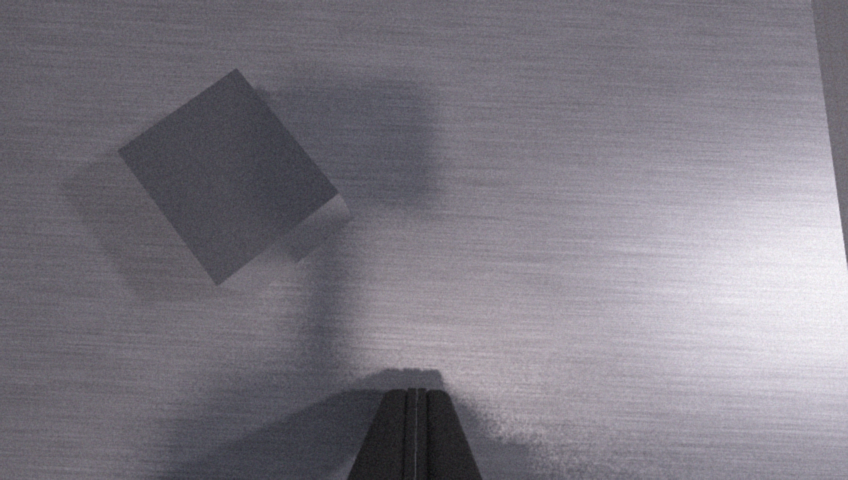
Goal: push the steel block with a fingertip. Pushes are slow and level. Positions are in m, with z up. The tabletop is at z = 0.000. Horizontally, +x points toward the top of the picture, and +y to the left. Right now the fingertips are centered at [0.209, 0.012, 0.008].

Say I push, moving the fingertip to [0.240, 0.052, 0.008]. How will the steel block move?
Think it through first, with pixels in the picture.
The push goes from [416, 398] to [252, 269].
In the picture, it goes mostly left.
The center of mass is at [246, 188]. Projected to the push's height, it's at [251, 192].
The push's line passes below the center of mass.
Pushing left, below the center of mass, turns it clockwise.
Answer: It slides, and turns clockwise by about 15° (seen from above).

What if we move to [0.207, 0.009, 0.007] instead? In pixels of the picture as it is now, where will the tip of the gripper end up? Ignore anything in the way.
[428, 406]

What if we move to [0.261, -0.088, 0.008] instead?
[804, 189]

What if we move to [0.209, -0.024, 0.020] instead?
[586, 406]

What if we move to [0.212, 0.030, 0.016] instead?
[331, 389]

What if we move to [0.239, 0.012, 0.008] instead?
[417, 273]
